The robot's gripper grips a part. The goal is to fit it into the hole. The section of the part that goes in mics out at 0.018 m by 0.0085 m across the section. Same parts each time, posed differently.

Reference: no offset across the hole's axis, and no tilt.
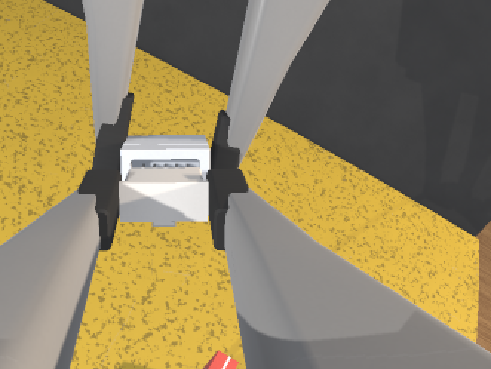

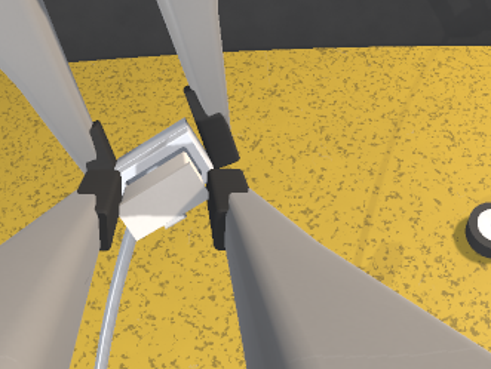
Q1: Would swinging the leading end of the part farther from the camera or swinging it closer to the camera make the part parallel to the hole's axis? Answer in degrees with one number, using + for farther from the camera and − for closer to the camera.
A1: 0

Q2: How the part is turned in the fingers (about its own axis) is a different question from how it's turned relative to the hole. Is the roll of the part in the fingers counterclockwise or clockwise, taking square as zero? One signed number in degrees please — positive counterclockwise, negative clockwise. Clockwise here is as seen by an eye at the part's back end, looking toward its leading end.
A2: 31

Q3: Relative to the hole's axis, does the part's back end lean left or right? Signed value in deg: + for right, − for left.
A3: 0
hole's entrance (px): [163, 178]
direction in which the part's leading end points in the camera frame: [0.01, -0.20, 0.98]

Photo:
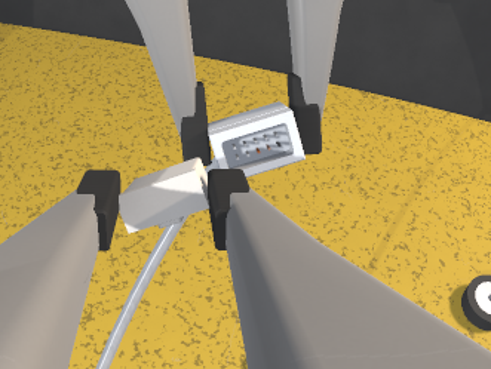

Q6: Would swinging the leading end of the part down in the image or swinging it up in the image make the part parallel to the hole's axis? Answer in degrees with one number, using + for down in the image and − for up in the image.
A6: 1

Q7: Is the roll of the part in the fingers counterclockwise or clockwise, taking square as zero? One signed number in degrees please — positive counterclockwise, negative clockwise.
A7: 21

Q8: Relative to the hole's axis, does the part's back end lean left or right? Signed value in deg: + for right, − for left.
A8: -6
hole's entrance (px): [258, 148]
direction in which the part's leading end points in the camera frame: [0.18, -0.19, 0.96]

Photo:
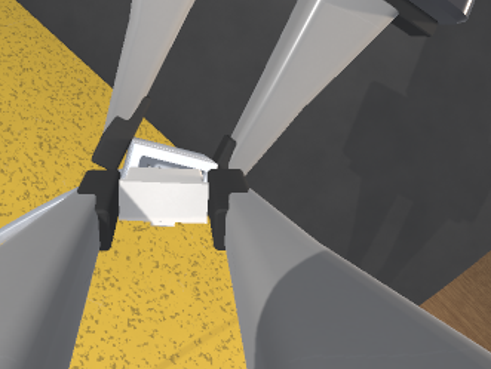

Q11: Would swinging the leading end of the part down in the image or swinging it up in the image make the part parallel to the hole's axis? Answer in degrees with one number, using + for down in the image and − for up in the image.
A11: 5

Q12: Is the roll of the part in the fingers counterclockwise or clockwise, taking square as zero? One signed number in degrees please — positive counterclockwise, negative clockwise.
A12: -3

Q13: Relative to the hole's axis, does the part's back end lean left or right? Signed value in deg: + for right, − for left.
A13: -7
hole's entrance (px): [170, 179]
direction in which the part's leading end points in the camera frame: [0.03, -0.17, 0.99]
